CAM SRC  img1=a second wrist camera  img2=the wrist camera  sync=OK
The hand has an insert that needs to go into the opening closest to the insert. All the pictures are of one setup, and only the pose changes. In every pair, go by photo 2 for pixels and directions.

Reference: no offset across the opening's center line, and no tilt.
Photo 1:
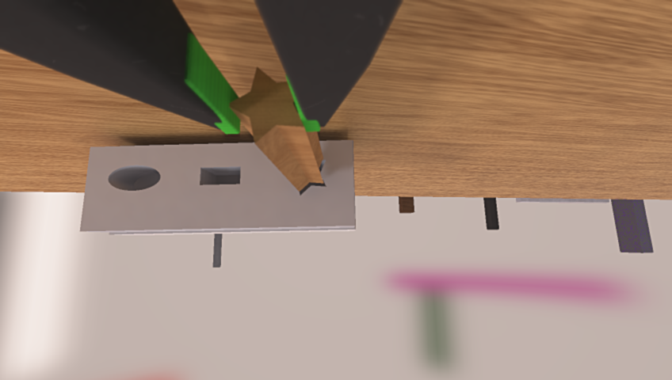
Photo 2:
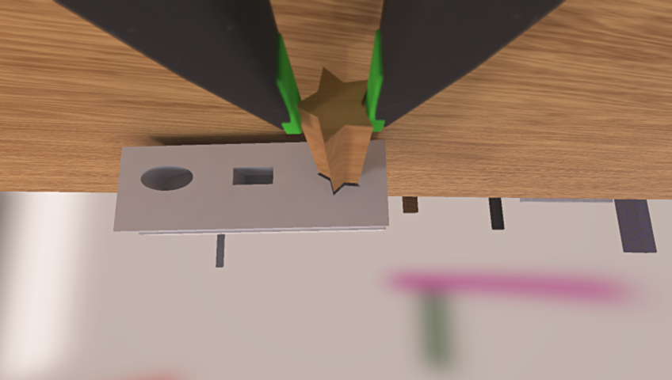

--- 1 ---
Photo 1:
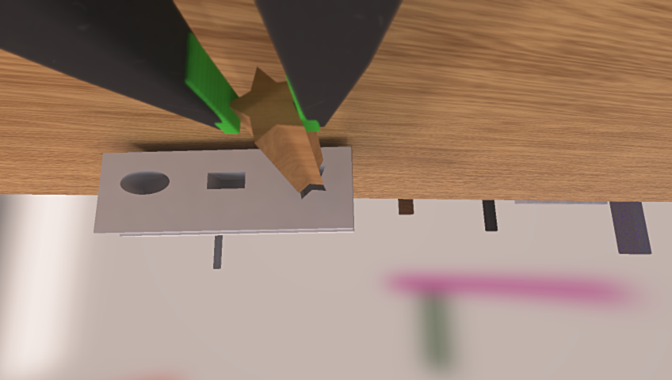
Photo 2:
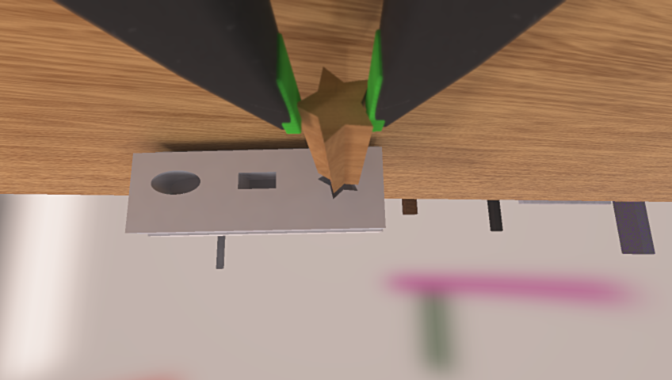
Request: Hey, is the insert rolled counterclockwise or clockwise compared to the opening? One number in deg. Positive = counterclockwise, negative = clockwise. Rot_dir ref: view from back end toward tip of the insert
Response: 0

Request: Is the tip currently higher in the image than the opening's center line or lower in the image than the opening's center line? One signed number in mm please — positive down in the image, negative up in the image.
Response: 0.3
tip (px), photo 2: [340, 172]
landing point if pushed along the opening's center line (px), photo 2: [340, 178]

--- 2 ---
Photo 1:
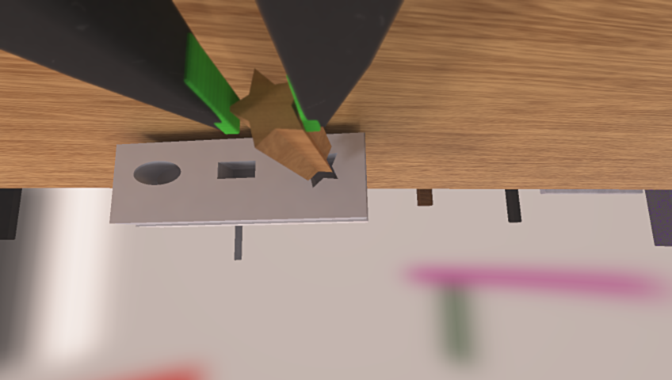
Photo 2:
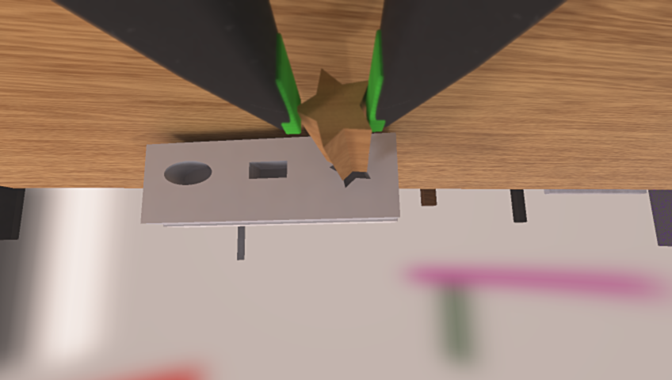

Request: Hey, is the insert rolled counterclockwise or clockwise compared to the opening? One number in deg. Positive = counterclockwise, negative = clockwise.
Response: 0

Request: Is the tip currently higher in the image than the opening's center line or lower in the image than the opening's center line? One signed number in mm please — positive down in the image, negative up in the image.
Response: -1.7
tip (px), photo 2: [348, 160]
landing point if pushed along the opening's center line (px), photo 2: [349, 164]
